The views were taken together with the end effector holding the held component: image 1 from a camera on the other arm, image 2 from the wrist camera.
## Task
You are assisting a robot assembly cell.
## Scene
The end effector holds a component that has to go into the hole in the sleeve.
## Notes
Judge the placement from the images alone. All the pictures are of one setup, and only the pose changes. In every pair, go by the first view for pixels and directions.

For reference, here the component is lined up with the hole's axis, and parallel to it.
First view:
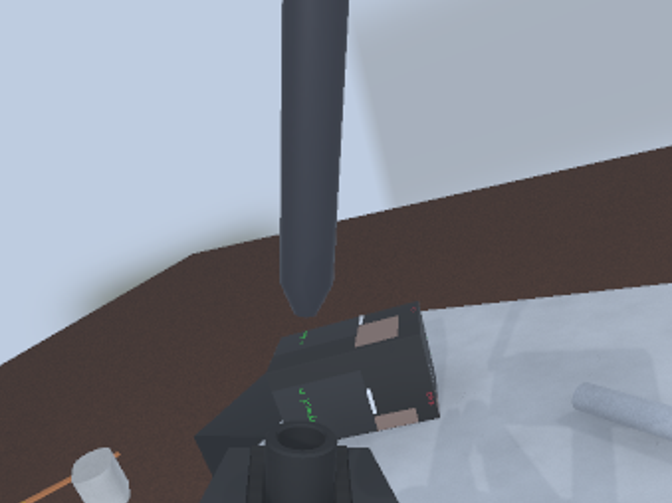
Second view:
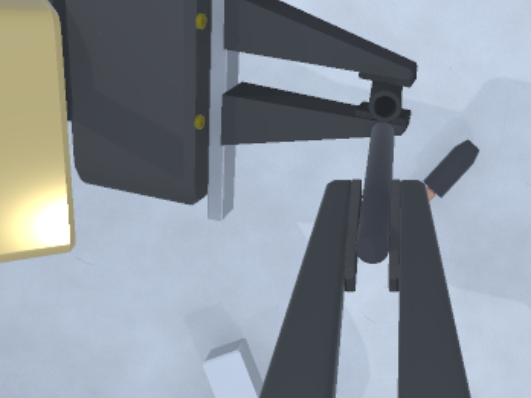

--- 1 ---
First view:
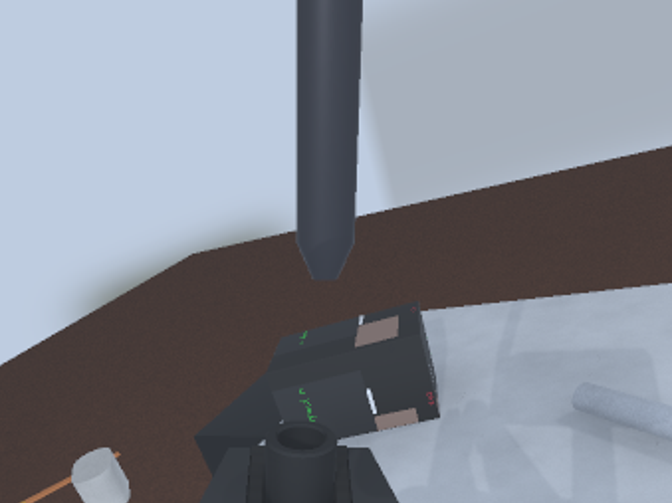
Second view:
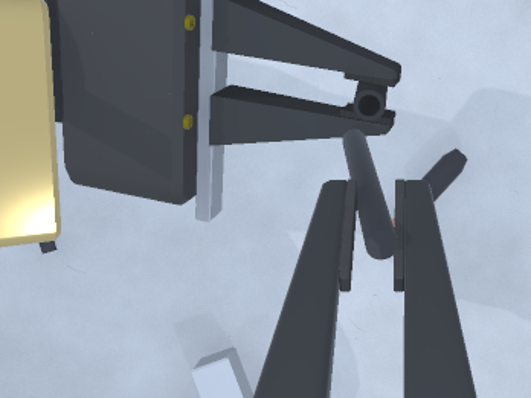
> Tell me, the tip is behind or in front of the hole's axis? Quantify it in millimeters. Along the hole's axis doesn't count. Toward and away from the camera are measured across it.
in front, 3.4 mm

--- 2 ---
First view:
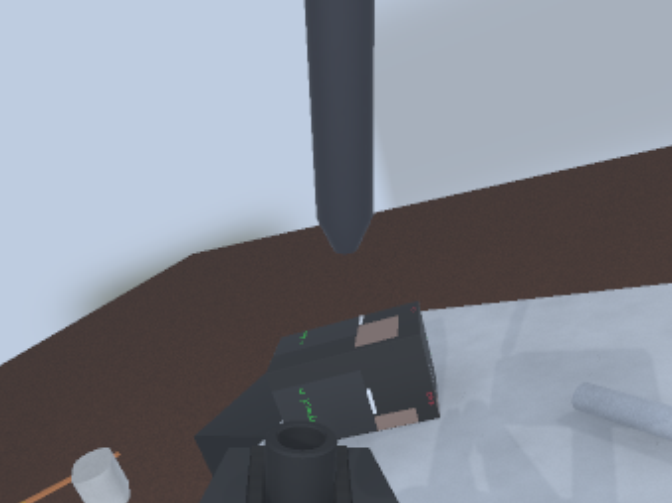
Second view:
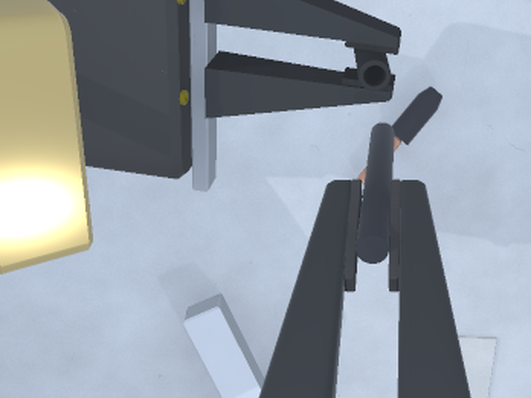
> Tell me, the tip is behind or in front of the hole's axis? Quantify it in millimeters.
behind, 1.1 mm

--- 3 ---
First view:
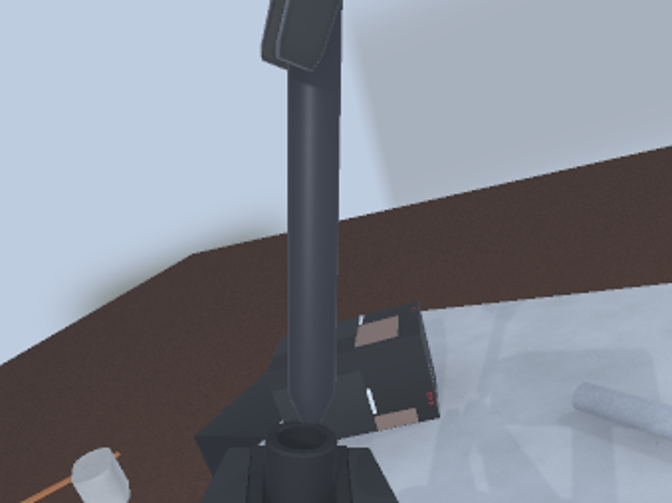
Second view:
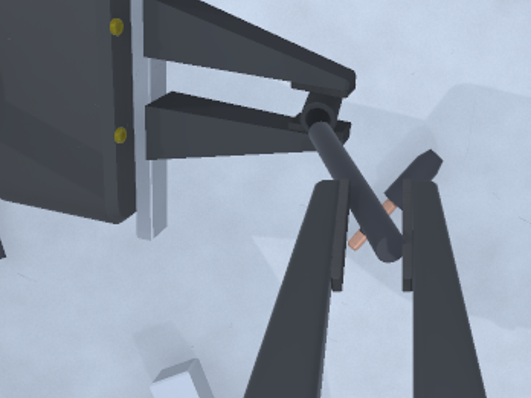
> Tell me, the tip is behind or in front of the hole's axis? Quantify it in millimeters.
behind, 0.2 mm
